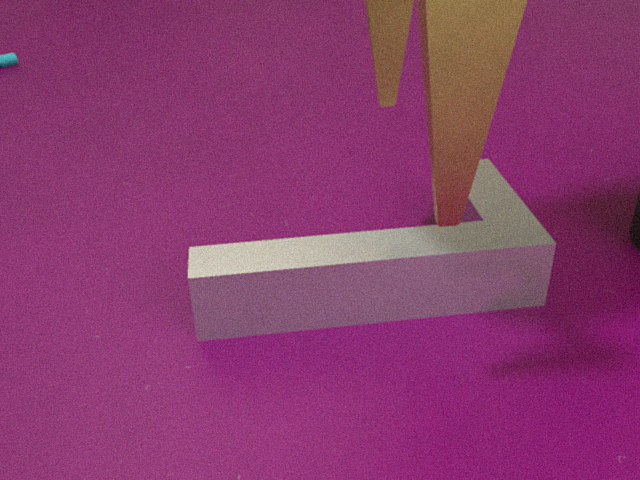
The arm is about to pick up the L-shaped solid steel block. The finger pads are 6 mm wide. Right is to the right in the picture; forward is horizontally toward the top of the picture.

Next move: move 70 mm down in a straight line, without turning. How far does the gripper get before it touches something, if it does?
About 64 mm
